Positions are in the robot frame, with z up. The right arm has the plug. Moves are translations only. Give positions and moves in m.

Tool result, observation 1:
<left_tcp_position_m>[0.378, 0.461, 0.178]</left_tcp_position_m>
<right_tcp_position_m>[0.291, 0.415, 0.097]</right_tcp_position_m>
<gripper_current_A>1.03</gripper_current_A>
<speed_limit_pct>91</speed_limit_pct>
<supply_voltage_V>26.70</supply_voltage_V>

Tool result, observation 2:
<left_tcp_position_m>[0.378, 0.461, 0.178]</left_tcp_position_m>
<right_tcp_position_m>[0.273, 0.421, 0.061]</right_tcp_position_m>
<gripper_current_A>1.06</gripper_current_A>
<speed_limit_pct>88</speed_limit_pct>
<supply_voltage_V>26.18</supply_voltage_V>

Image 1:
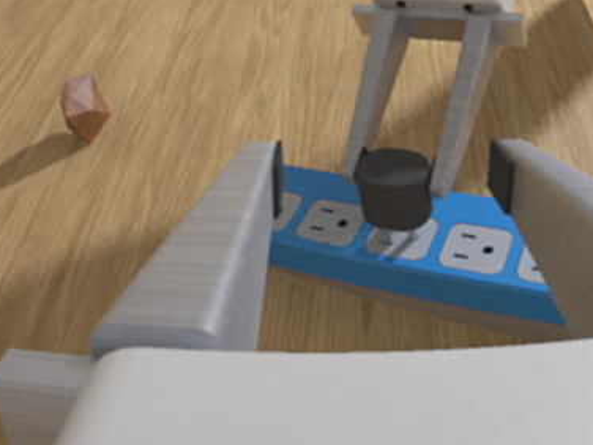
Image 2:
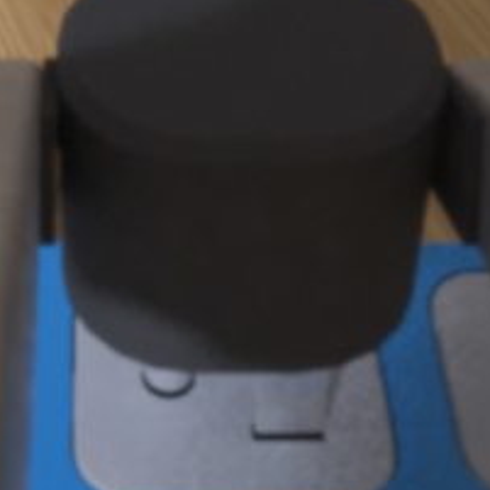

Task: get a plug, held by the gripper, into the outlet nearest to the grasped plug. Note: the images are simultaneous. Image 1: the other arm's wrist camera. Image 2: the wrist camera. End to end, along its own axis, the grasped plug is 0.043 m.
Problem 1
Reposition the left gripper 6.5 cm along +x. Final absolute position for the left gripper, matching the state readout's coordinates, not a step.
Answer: [0.443, 0.461, 0.178]

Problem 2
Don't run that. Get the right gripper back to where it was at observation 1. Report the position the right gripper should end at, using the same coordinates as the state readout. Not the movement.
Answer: [0.291, 0.415, 0.097]
